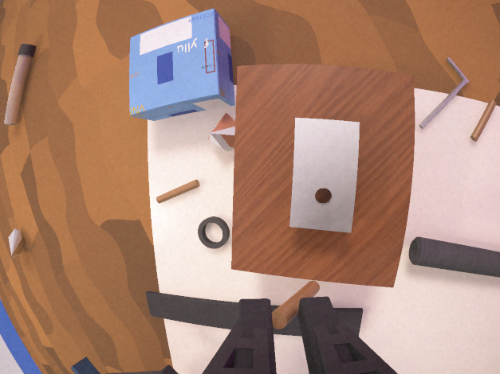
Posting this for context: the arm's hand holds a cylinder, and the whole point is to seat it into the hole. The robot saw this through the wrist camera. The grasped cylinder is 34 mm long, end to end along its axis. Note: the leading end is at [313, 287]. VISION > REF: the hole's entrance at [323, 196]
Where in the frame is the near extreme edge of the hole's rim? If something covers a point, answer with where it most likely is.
[323, 188]
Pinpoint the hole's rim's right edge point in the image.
[331, 196]
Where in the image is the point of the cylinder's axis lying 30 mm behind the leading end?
[283, 314]
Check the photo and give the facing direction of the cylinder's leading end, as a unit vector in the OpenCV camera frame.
[0.52, -0.05, 0.85]
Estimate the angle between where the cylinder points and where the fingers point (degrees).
34°
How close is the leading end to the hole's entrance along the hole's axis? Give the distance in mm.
Hard to tell when looking along the axis: about 0 to 4 mm. A look from the side would settle it.
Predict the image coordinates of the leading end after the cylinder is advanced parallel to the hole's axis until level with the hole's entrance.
[313, 285]
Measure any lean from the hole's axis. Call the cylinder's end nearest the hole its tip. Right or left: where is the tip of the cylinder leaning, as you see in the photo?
right
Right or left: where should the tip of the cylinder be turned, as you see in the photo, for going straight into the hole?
left
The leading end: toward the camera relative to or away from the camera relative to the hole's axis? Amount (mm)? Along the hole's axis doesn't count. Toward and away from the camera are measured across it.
away, 34.4 mm
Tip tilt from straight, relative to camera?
10° away from the camera.
